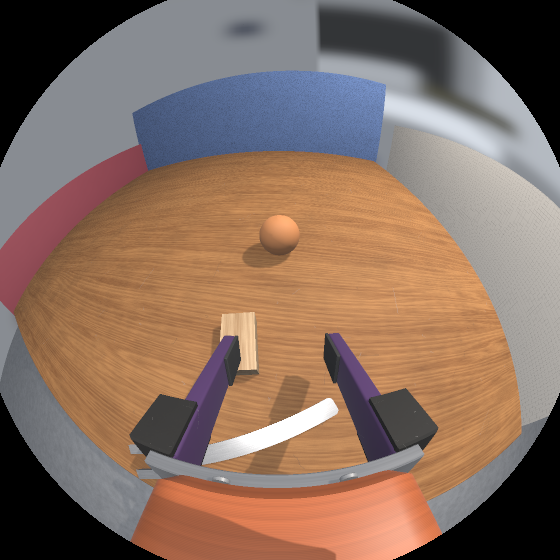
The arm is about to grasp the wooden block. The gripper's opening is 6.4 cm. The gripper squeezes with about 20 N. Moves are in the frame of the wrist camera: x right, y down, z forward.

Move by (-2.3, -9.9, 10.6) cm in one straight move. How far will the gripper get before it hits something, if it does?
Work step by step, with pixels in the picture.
Path of the gripper's tip: (281, 348) to (263, 242)
Height above the table: 3.7 cm to 2.3 cm
After 12.9 cm, a finger hits the ball at (290, 241).
Answer: About 12.9 cm

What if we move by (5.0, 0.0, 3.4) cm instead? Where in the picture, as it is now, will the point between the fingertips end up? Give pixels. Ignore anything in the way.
(334, 333)
